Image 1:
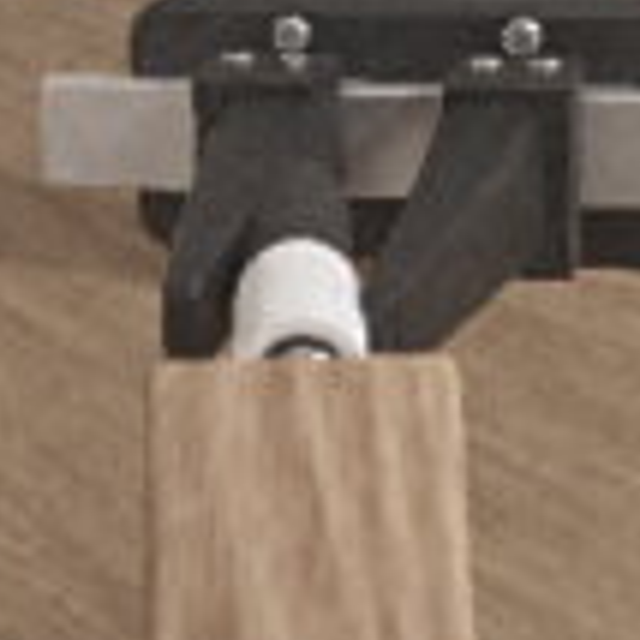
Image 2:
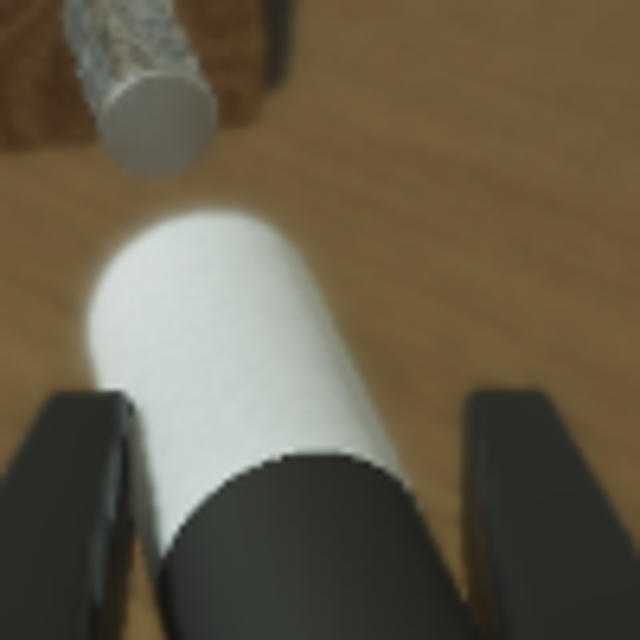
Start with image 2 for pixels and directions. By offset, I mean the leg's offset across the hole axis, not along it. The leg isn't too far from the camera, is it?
No, it isn't.

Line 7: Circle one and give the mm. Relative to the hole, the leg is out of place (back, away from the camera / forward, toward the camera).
Forward, toward the camera, 5.1 mm
